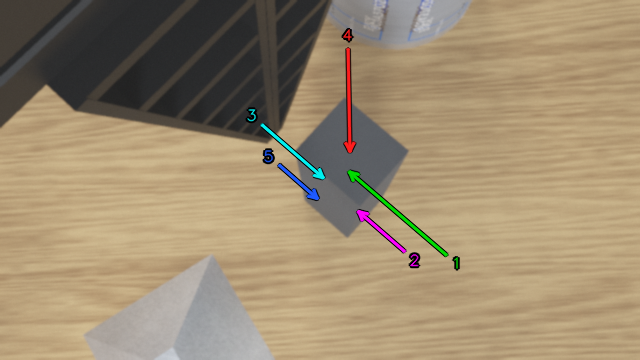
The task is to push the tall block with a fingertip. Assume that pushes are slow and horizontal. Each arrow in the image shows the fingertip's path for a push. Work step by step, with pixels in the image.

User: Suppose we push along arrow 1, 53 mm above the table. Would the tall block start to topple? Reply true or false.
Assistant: Center of mass: [346, 180]
Path: [446, 254] to [349, 172]
The push is 53 mm up, and the edge of the base is 12 mm past the center of mass.
Tipping takes table friction over about 0.2, and most tables have more.
Answer: true
